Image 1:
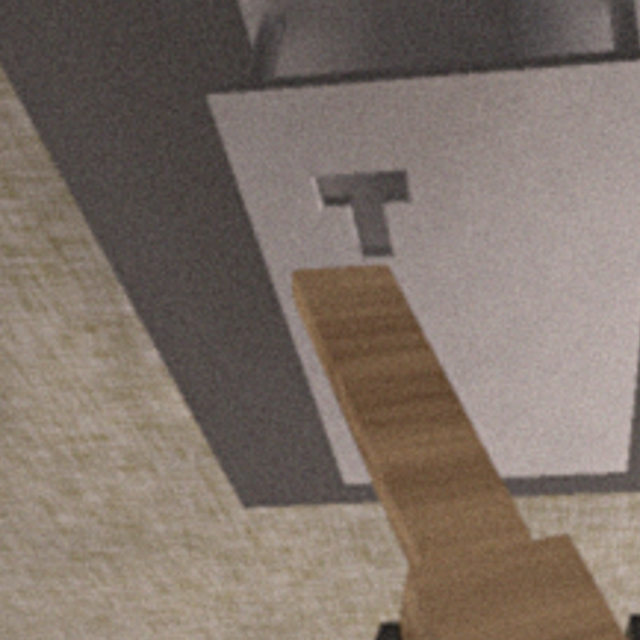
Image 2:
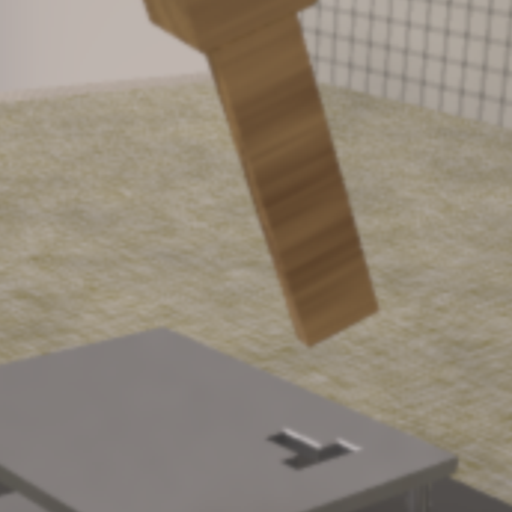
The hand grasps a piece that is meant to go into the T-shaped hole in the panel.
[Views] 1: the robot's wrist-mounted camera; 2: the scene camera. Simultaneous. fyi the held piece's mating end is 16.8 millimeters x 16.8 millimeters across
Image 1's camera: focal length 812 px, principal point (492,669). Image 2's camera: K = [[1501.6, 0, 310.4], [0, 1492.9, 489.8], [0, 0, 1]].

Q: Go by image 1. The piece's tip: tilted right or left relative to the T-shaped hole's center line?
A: left

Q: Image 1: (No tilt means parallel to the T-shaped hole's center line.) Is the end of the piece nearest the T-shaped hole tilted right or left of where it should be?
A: left
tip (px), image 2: (325,313)
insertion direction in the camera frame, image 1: [0.01, -0.89, 0.46]

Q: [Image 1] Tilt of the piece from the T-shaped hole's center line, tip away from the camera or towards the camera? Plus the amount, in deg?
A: away, 6.3°

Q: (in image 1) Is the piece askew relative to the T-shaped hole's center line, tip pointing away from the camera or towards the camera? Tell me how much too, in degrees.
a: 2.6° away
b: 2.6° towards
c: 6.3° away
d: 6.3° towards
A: c
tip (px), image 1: (339,310)
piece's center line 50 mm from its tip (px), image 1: (436,516)
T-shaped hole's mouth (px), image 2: (300,445)
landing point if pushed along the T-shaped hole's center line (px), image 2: (317,447)
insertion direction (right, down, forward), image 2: [-0.05, 0.90, 0.43]
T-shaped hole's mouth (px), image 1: (368,219)
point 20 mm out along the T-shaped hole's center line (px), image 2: (305,358)
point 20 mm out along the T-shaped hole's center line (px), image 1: (360,286)

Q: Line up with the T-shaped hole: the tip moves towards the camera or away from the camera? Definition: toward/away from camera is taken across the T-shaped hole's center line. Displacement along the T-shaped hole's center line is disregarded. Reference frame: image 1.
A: away

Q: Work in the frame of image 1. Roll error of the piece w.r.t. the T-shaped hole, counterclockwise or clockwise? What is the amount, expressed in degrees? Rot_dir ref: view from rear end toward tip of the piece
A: clockwise, 16.0°
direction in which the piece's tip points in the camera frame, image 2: [0.25, 0.74, 0.62]
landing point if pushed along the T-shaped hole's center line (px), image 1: (354,204)

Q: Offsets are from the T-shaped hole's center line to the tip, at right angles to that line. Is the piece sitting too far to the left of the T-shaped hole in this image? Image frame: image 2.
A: No
